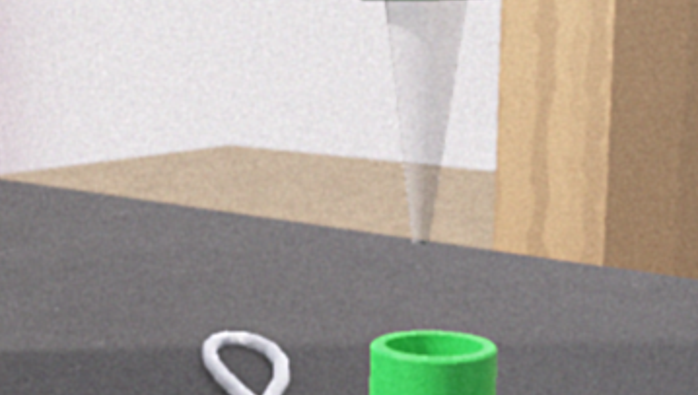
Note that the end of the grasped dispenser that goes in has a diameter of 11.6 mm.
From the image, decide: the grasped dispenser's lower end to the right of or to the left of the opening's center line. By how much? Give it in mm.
Left, 2.2 mm
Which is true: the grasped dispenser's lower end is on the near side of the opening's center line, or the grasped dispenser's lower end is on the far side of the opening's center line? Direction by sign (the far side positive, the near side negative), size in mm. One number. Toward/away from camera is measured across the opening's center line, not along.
-3.9
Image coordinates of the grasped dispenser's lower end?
(420, 242)
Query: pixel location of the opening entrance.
(433, 345)
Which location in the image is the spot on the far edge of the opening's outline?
(433, 334)
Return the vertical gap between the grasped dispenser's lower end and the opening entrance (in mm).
16.4 mm
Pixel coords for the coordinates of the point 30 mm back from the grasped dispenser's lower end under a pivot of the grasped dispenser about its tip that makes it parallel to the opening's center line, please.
(425, 36)
